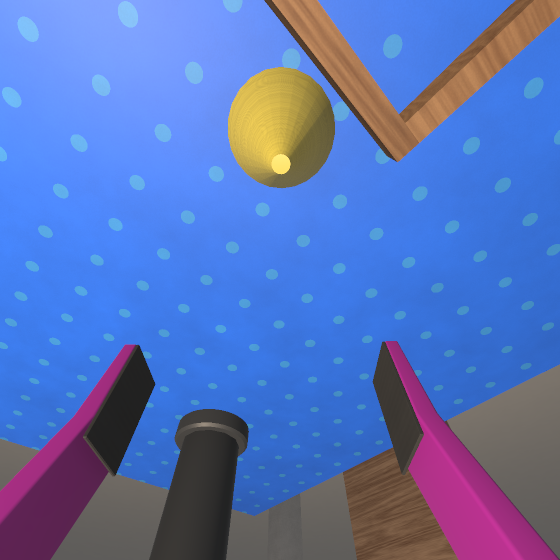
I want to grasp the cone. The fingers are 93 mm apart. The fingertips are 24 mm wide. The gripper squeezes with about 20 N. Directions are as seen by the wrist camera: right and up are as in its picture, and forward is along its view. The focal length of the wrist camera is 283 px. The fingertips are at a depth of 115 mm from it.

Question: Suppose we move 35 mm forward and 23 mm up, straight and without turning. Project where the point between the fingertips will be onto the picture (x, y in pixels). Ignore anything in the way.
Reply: [266, 300]

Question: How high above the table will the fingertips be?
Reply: 81 mm

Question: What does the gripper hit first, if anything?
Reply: Nothing
